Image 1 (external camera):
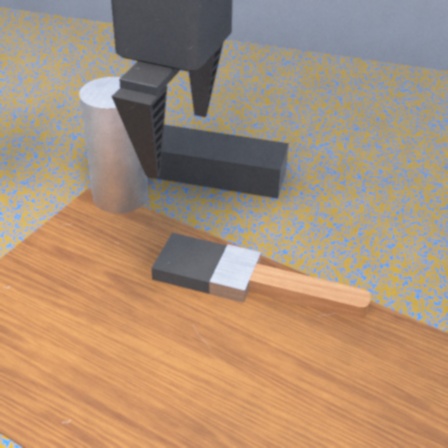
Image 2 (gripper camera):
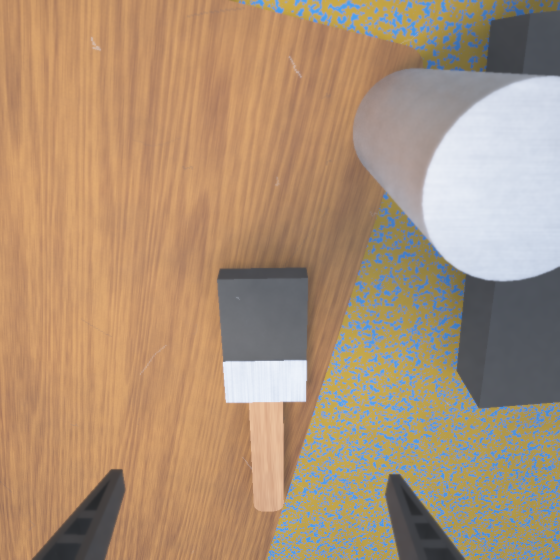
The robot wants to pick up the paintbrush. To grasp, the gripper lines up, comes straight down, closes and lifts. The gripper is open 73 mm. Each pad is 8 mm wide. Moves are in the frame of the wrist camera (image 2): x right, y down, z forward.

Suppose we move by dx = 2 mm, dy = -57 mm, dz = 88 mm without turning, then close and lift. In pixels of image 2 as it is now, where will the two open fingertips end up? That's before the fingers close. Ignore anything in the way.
(193, 274) and (348, 279)

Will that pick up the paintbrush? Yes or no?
Yes

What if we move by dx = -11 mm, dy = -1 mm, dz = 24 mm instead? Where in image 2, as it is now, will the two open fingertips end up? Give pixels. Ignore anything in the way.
(116, 444) and (337, 448)

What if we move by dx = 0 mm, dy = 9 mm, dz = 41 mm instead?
(161, 453) and (360, 457)
